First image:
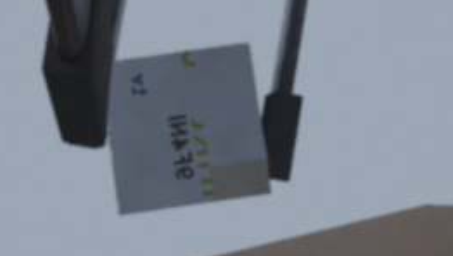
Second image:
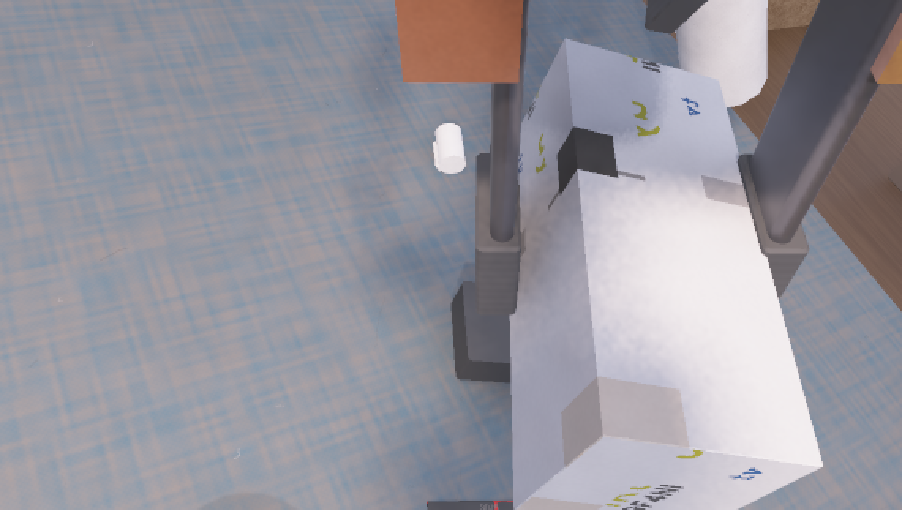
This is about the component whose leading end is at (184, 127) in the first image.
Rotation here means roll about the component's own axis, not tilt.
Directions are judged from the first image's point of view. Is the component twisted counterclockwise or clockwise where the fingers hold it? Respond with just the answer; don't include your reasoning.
Counterclockwise
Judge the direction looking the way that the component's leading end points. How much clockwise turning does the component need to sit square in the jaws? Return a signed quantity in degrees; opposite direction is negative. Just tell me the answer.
-18
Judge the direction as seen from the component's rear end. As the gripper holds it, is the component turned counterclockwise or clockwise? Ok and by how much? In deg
Clockwise, 18°
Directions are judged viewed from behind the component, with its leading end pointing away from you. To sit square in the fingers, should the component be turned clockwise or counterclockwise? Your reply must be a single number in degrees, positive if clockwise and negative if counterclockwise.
-18
